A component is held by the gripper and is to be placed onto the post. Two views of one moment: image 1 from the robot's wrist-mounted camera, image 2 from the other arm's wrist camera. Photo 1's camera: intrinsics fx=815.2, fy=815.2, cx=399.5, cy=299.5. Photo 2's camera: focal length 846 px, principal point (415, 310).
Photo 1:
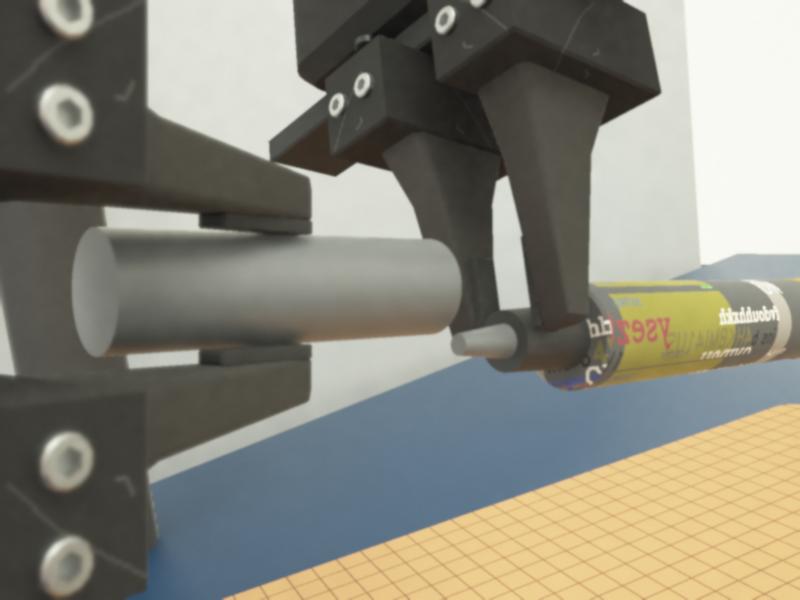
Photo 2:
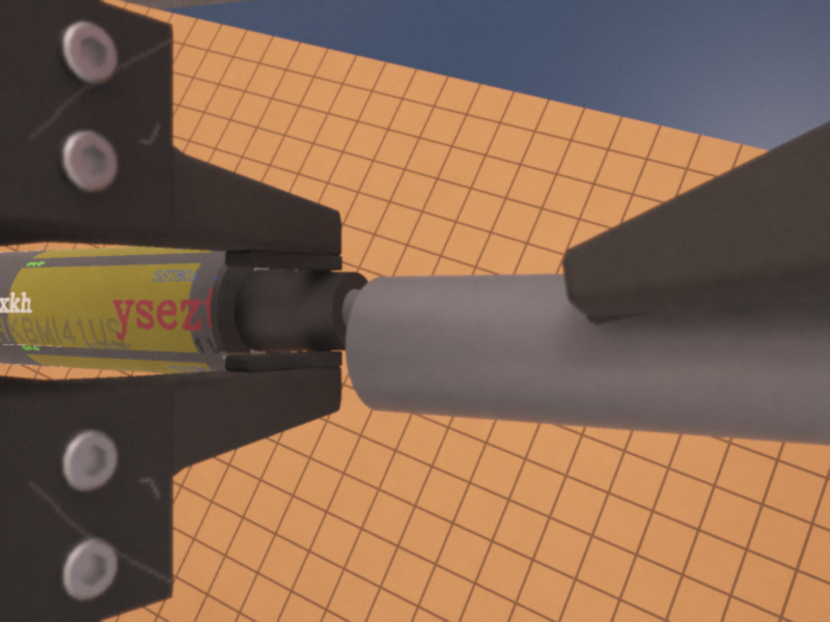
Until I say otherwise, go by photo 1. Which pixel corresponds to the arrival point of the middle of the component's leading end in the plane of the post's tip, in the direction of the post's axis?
(430, 286)
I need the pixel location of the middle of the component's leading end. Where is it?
(429, 286)
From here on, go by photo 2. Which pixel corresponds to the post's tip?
(424, 311)
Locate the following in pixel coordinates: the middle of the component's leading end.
(381, 343)
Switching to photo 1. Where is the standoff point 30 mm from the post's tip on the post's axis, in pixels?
(294, 357)
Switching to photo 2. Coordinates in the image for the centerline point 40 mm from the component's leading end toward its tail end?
(757, 355)
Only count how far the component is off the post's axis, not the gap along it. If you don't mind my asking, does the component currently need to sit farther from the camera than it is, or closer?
farther
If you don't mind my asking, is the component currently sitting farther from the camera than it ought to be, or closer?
closer
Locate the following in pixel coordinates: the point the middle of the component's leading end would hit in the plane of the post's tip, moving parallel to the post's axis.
(380, 343)
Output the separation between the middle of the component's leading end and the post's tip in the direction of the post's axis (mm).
0.2 mm
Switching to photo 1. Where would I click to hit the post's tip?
(458, 344)
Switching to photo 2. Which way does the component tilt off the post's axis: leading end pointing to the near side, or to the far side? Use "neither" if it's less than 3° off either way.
neither
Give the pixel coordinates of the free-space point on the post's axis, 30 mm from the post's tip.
(669, 314)
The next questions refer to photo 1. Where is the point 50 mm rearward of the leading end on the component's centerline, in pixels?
(124, 291)
